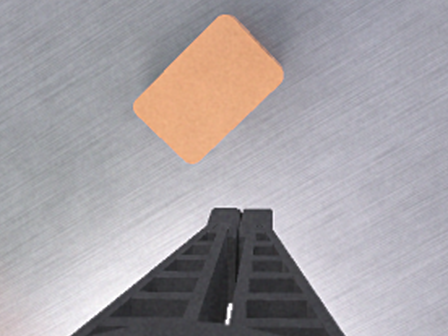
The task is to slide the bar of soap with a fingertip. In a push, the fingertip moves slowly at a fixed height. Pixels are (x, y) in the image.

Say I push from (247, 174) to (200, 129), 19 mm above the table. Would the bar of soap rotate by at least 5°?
Yes
